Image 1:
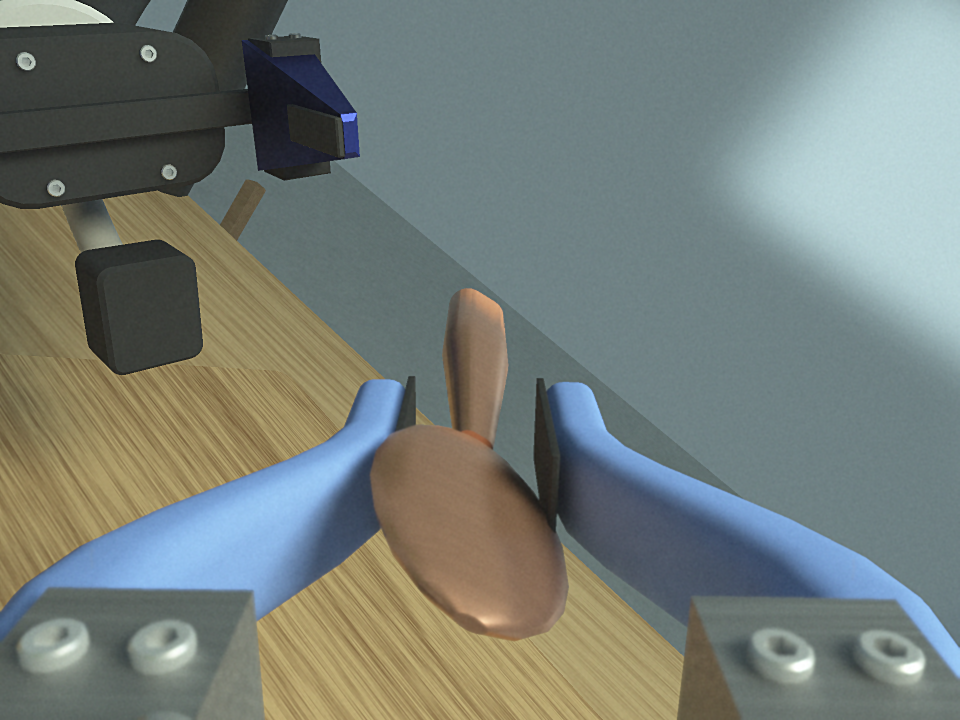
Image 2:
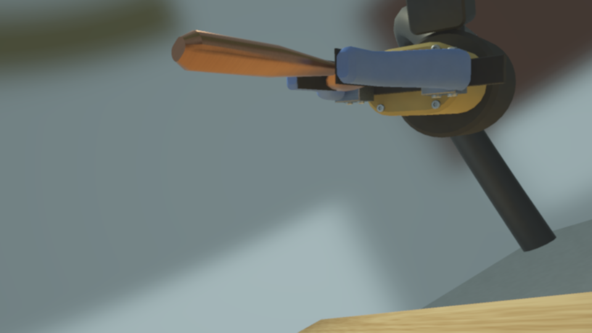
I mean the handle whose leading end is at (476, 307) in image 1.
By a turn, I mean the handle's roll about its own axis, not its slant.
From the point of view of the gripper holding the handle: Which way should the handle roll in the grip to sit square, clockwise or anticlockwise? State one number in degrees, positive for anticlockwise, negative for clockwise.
32
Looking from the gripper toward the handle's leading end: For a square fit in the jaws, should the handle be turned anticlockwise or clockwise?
anticlockwise
